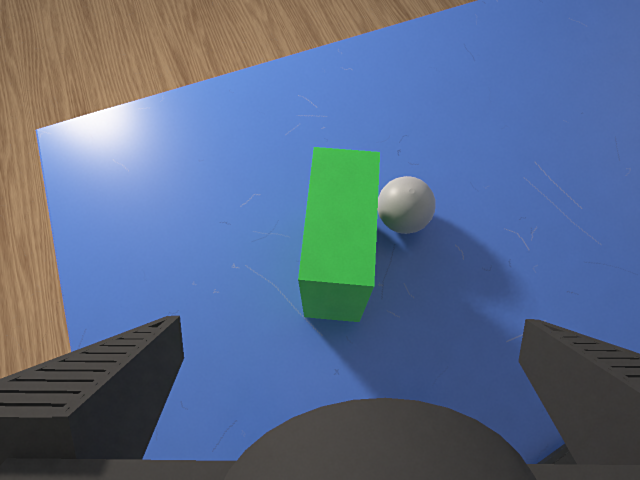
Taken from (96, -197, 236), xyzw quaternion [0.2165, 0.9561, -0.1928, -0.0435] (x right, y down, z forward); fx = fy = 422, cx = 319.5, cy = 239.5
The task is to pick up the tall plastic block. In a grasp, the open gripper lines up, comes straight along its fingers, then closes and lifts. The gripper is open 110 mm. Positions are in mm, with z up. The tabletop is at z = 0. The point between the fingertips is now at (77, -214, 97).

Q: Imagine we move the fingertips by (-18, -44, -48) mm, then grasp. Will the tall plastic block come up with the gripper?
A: Yes

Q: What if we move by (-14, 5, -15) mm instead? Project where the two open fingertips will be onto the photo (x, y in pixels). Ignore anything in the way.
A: (235, 341) and (542, 344)

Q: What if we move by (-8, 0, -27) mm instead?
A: (224, 340) and (508, 343)

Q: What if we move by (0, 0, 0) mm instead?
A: (181, 337) and (521, 340)

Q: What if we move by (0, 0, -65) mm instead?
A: (224, 361) and (460, 364)

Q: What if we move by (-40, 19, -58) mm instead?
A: (319, 358) and (563, 360)

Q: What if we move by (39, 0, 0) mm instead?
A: (60, 392) and (416, 396)

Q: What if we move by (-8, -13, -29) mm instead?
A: (212, 312) and (487, 315)

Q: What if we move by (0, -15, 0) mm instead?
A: (168, 297) and (495, 300)
